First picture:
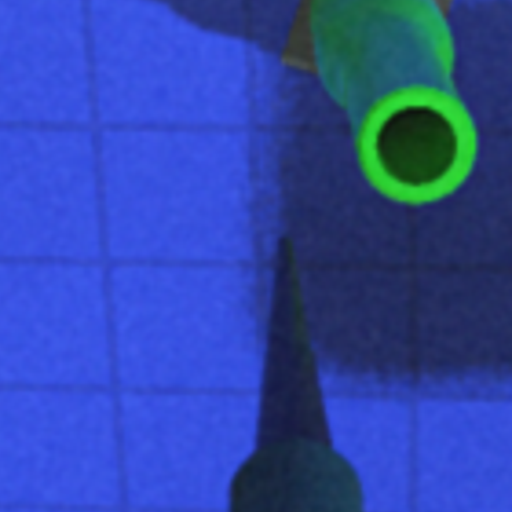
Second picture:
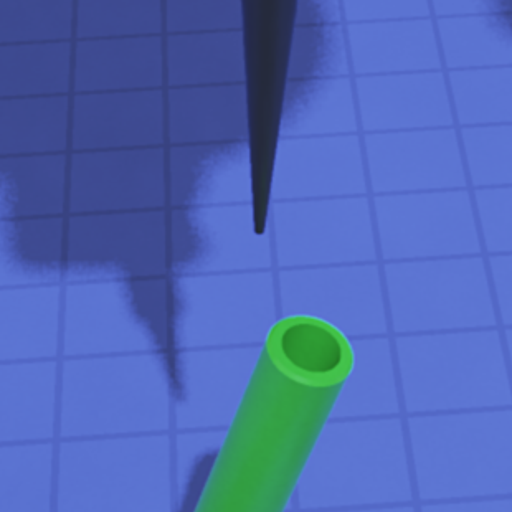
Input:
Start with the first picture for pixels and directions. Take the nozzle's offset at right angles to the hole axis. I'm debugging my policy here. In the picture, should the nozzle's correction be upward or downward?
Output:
Upward

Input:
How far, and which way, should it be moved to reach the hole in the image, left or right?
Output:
10 mm right

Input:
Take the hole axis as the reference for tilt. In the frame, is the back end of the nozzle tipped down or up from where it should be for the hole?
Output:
down

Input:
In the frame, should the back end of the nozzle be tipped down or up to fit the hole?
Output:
up
